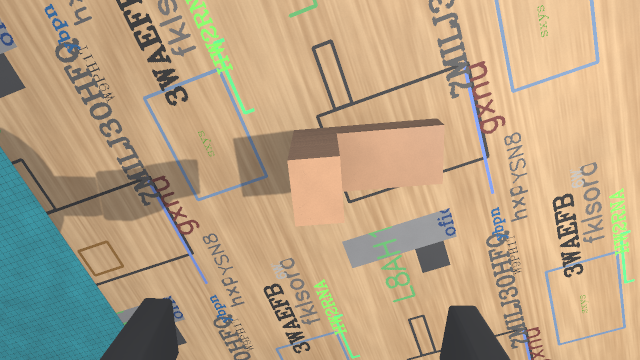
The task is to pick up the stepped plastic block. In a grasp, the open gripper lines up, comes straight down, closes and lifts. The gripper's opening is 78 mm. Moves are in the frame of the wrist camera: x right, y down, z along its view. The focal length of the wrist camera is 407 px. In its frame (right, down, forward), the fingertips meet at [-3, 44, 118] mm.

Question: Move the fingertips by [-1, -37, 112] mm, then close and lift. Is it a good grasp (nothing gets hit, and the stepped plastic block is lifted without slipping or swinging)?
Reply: No
